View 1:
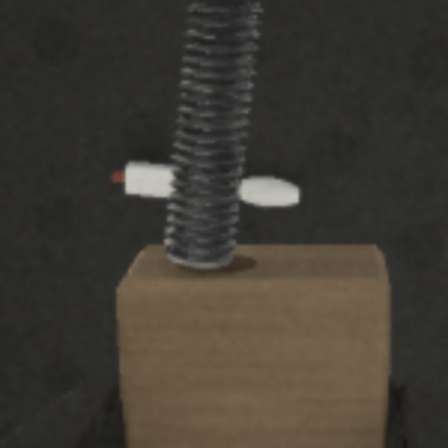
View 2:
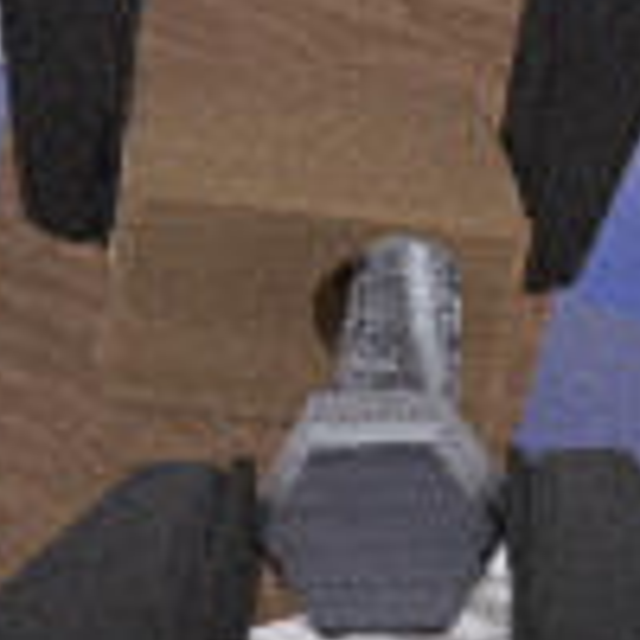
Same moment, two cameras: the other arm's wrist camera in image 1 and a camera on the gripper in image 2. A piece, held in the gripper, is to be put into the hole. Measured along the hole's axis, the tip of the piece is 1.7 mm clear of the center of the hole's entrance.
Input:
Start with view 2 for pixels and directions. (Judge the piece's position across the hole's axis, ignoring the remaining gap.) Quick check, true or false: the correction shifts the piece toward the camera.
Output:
False

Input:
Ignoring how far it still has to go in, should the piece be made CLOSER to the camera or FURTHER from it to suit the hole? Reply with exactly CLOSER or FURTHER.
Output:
FURTHER

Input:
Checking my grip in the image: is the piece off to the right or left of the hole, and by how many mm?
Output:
Right, 3 mm

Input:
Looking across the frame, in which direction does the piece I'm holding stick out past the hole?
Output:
To the right.

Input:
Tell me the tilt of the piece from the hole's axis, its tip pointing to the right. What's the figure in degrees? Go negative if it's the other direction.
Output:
5

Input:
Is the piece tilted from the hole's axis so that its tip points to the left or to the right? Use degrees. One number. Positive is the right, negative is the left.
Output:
5

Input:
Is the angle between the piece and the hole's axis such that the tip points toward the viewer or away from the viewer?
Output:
Away

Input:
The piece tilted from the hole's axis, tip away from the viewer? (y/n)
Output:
Yes
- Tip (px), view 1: [198, 257]
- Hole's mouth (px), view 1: [217, 263]
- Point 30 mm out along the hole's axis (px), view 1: [213, 49]
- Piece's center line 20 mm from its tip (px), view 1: [213, 115]
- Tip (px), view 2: [406, 288]
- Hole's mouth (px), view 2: [374, 312]
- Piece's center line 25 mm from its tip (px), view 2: [396, 378]
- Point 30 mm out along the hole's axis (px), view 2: [400, 458]
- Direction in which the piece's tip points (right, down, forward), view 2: [-0.01, -0.27, 0.96]
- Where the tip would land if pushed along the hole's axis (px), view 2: [404, 280]
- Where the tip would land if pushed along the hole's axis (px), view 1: [199, 269]

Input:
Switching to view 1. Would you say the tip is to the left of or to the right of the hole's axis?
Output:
Left
